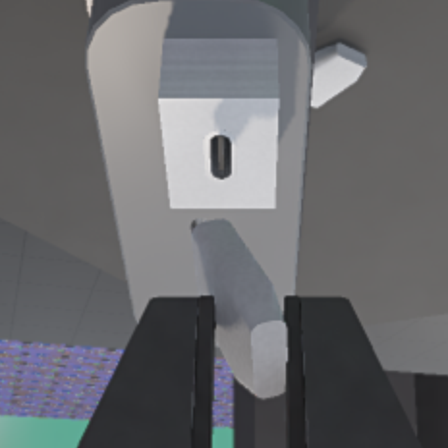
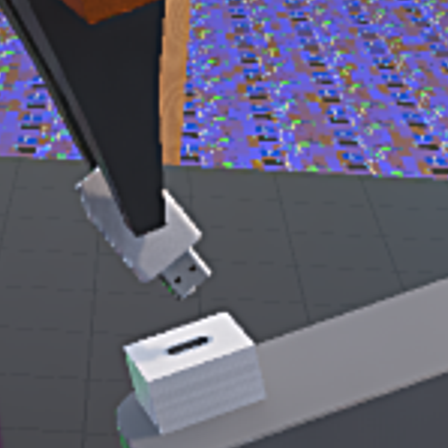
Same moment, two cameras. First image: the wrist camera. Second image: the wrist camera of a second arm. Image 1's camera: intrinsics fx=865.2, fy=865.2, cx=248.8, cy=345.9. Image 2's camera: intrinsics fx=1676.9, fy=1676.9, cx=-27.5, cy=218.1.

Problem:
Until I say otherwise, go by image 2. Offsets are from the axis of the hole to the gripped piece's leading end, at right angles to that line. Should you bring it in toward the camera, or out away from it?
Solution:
Out away from it

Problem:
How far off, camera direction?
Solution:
1.9 mm too close to the camera.

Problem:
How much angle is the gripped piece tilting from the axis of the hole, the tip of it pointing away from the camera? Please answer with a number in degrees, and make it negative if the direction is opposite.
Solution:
-14

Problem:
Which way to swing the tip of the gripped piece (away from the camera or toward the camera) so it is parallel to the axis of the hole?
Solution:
away

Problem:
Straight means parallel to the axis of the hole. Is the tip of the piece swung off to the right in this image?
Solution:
Yes.

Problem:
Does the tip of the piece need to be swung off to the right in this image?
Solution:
No.
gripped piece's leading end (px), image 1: [200, 243]
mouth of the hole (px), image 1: [220, 157]
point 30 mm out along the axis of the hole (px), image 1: [216, 328]
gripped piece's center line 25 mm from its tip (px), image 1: [257, 338]
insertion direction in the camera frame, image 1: [0.00, -0.84, 0.54]
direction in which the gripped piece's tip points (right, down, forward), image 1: [-0.31, -0.54, 0.78]
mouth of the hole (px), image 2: [187, 345]
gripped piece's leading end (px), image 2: [195, 287]
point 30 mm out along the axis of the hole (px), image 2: [153, 210]
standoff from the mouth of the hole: 13.1 mm
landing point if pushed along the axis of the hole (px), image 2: [209, 345]
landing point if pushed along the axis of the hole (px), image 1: [203, 175]

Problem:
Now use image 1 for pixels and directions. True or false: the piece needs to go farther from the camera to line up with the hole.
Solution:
False

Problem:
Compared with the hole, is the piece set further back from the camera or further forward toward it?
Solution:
Further back
